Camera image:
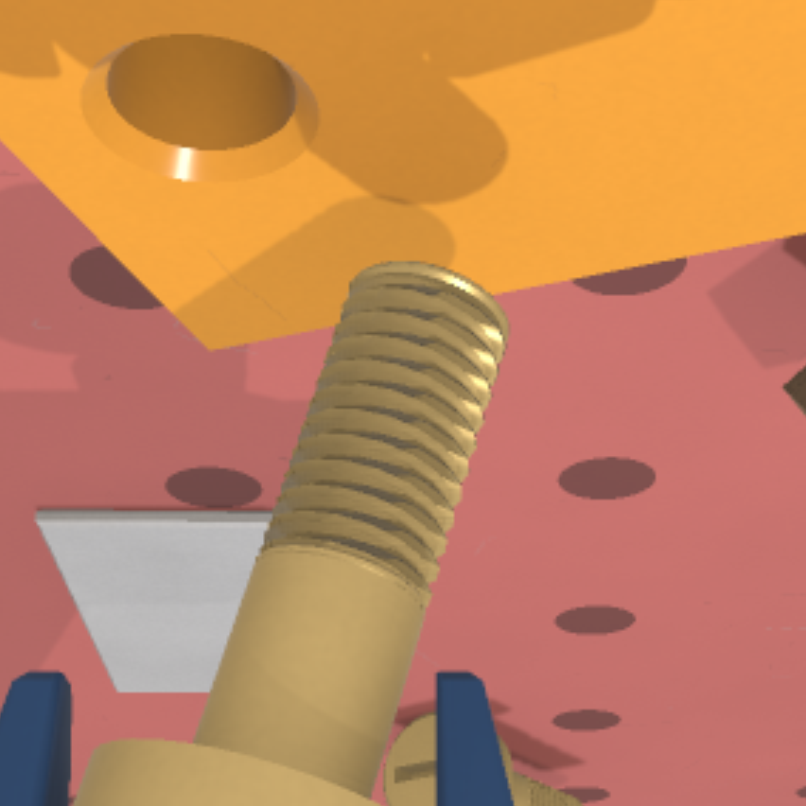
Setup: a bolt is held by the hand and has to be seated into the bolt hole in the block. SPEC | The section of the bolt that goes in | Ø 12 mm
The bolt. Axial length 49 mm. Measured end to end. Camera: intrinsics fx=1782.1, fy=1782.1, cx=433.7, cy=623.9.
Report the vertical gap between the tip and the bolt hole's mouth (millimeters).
10 mm
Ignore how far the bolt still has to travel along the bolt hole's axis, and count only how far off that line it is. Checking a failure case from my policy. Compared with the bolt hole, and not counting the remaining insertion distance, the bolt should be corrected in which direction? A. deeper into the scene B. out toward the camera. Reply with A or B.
B
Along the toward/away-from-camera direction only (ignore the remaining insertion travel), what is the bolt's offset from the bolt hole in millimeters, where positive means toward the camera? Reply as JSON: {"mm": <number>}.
{"mm": -7}
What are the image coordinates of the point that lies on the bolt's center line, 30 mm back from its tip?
[305, 698]
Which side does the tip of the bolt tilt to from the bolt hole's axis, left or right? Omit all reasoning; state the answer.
right
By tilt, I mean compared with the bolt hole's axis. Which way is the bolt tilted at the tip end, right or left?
Right
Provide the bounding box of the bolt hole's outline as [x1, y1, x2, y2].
[105, 50, 295, 169]
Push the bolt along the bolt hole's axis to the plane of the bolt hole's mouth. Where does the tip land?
[431, 187]
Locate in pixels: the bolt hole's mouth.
[200, 112]
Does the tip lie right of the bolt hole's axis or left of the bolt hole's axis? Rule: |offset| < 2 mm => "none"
right
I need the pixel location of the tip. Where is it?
[430, 308]
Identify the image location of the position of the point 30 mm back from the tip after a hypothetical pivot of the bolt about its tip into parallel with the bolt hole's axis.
[430, 718]
